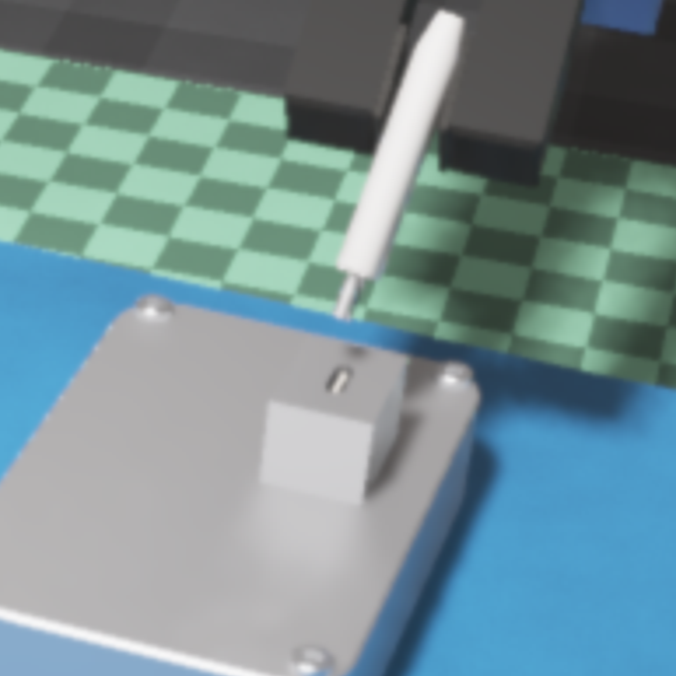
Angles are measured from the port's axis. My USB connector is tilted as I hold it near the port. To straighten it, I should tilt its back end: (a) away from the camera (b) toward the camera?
b

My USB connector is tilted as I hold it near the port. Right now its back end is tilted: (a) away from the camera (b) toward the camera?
a

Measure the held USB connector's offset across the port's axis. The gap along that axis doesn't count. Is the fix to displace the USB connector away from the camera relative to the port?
No

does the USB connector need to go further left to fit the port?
no

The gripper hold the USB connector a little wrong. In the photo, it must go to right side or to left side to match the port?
Right side

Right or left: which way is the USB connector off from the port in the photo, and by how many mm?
Left, 1.0 mm

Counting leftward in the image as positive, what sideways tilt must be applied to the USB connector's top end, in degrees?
12.9°

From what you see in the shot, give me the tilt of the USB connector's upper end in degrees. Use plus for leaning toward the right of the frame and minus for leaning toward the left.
12.9°
